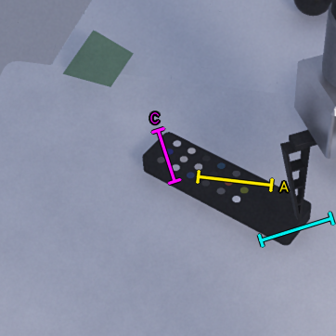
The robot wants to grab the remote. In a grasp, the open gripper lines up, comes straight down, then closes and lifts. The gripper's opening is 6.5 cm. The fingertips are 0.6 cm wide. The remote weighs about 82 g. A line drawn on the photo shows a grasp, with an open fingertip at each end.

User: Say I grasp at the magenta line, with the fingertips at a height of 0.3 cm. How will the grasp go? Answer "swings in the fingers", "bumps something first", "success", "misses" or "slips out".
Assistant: bumps something first
